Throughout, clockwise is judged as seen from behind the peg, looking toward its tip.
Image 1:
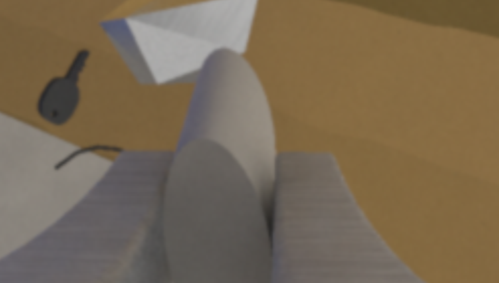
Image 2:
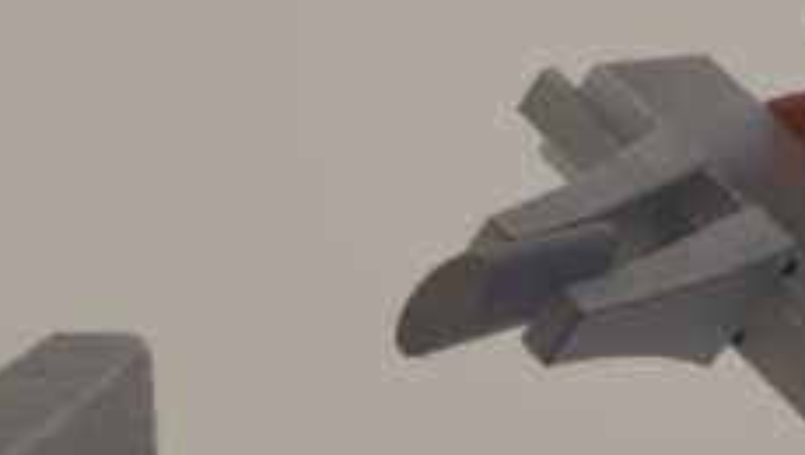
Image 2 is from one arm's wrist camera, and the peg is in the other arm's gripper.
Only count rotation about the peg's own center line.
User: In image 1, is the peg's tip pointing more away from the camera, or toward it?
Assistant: Away

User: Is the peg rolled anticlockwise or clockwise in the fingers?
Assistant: Anticlockwise
